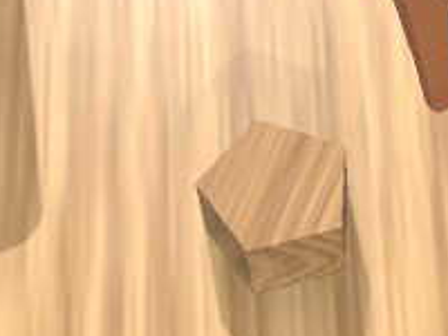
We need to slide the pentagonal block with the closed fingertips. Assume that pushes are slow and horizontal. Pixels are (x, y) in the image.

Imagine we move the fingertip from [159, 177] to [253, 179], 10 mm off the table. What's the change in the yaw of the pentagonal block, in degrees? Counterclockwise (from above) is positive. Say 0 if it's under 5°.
-21

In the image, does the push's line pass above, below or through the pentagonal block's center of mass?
Above it

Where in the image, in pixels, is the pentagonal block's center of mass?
[280, 208]

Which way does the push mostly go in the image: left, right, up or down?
right
